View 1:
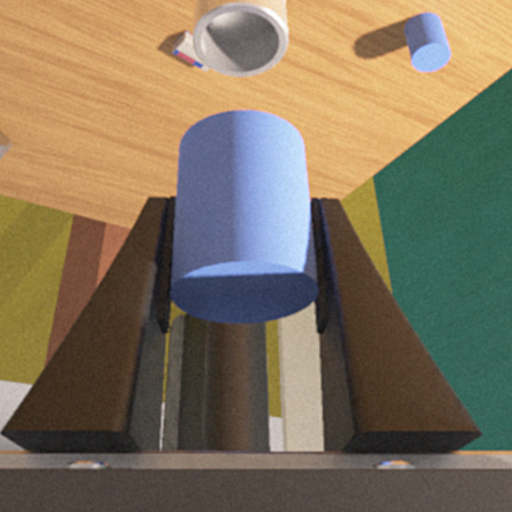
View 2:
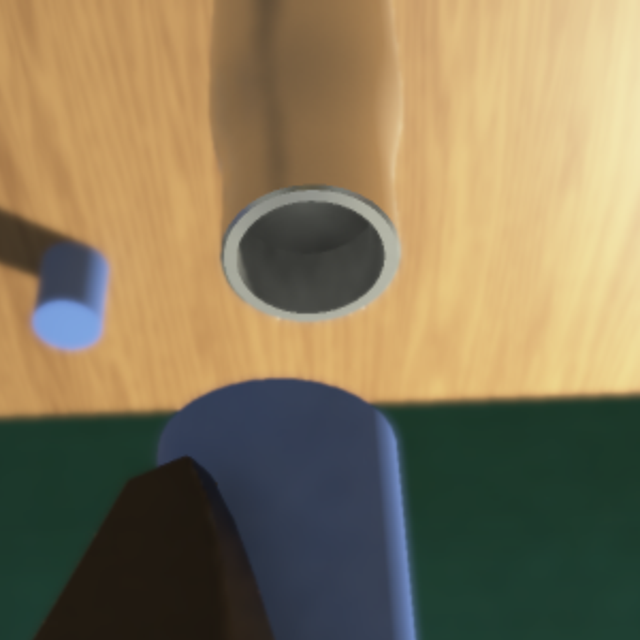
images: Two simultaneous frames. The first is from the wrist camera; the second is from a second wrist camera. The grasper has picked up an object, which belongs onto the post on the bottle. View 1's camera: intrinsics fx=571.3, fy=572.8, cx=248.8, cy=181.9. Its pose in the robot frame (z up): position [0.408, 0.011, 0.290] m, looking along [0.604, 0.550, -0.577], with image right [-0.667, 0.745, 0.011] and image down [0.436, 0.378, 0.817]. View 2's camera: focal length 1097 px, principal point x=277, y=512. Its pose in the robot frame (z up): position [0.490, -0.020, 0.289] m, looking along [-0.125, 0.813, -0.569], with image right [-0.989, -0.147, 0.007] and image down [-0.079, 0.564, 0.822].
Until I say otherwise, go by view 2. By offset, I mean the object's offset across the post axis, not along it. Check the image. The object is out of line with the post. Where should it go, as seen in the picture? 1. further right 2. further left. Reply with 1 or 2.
1
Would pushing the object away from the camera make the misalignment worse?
Yes
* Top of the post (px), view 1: x=240, y=43
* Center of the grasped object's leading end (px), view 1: x=241, y=151
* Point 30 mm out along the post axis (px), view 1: x=240, y=149
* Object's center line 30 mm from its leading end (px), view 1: x=244, y=287
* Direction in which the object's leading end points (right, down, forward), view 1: [-0.03, -0.82, 0.58]
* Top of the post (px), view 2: x=310, y=260
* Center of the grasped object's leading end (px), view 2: x=277, y=454
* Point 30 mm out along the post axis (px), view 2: x=317, y=463
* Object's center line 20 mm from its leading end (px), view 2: x=280, y=621
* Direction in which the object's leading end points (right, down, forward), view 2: [-0.02, -0.83, 0.56]
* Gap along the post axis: 26.6 mm
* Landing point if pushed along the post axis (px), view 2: x=275, y=278
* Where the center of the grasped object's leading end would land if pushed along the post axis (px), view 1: x=240, y=60
